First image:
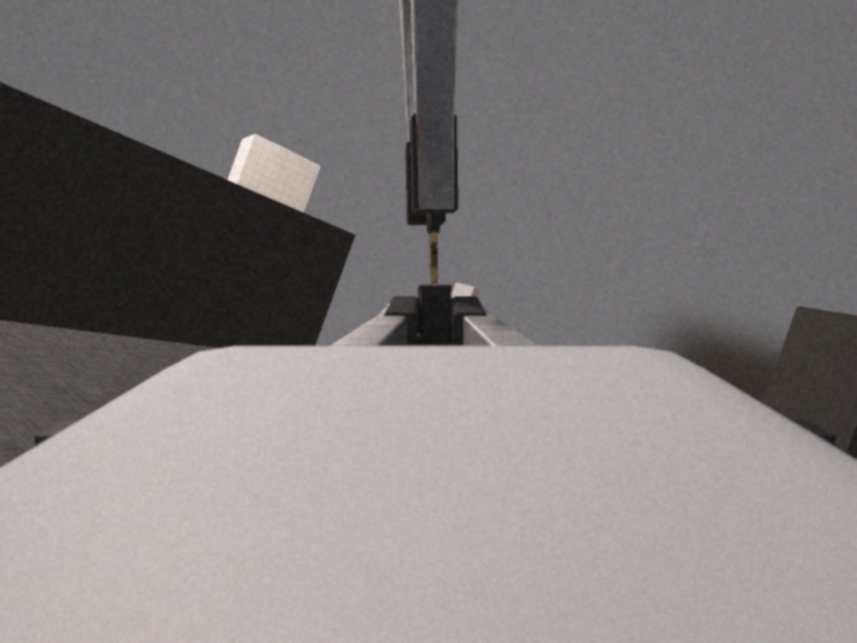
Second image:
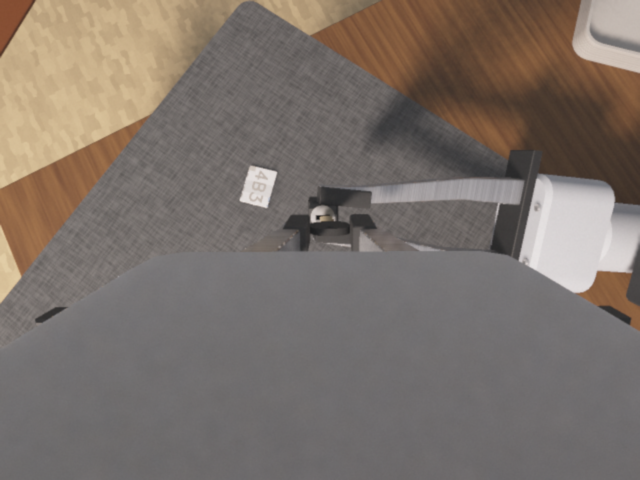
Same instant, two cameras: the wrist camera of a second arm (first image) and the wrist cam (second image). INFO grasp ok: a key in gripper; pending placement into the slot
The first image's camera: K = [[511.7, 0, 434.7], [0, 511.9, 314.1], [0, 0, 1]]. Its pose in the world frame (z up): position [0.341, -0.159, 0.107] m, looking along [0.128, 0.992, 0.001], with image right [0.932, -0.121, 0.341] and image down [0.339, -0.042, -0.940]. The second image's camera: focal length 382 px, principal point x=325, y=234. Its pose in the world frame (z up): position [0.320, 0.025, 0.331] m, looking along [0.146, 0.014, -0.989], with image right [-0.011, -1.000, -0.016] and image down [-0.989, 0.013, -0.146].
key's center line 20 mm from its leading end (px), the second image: x=328, y=225
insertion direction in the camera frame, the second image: [0.01, -0.22, 0.97]
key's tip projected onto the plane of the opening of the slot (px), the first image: x=434, y=284
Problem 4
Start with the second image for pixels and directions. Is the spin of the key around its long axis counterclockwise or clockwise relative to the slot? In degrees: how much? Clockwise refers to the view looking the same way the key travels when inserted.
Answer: 0.4° clockwise
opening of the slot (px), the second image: x=322, y=217
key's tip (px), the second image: x=326, y=218
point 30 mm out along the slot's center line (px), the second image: x=321, y=228
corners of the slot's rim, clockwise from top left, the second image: x=315, y=214, x=330, y=214, x=330, y=220, x=315, y=220
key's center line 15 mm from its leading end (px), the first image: x=433, y=242
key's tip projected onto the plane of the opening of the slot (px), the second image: x=326, y=217
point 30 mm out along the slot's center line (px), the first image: x=432, y=203
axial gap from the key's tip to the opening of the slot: 0.5 mm
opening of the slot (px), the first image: x=434, y=285
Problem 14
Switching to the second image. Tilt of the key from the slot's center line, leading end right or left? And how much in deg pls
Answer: 3.8° left
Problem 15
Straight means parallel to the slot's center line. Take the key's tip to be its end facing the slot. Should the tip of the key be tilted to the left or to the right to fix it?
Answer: The tip should be tilted to the right.
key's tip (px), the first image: x=434, y=283
